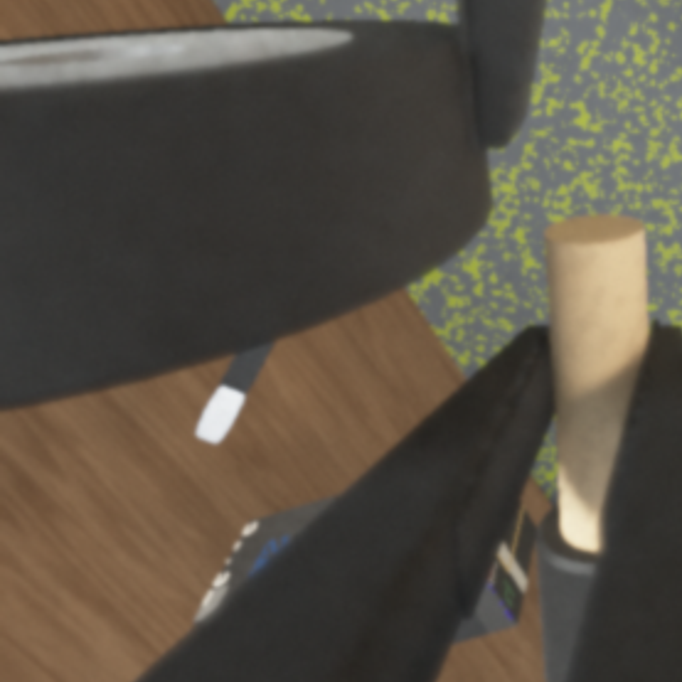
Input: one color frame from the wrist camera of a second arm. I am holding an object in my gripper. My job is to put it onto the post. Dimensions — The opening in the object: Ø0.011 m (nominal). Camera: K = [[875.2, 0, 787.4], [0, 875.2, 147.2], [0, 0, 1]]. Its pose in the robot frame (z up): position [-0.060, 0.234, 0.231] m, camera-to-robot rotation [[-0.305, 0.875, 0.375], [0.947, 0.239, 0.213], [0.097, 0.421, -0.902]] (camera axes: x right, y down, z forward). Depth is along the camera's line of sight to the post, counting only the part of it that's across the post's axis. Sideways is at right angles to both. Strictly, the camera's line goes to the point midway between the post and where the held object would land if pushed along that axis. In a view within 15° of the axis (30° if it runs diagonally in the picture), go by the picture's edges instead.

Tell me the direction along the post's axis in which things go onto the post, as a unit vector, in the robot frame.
[0.94, 0.28, 0.21]
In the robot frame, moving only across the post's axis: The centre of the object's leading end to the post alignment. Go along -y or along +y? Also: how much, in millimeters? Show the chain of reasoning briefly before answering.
Move right ≈ 34.6 mm, along [-0.20, 0.92, -0.33]
Move to the far side ≈ -4.5 mm, along [0.29, -0.27, -0.92]
y: 34.6 × 0.92 + -4.5 × -0.27 = 33.0 mm
Answer: +y, 33.0 mm
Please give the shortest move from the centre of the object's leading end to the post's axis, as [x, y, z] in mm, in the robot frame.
[-8.1, 33.1, -7.5]
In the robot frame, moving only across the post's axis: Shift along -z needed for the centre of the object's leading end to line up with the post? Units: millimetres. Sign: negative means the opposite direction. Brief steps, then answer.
Move right ≈ 34.6 mm, along [-0.20, 0.92, -0.33]
Move to the far side ≈ -4.5 mm, along [0.29, -0.27, -0.92]
z: 34.6 × -0.33 + -4.5 × -0.92 = -7.3 mm
Answer: 7.3
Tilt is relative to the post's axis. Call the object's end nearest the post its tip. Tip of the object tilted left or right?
Right
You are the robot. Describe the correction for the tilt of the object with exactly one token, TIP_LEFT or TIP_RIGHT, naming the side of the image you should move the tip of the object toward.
TIP_LEFT
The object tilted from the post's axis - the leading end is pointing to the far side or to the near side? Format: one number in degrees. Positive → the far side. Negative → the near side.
0
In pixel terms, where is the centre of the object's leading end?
(140, 256)
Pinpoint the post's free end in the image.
(594, 228)
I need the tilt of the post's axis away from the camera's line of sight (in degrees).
73 deg
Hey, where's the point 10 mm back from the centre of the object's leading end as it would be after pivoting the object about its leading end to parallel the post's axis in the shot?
(119, 130)
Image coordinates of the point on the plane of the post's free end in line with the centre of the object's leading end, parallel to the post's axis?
(142, 270)
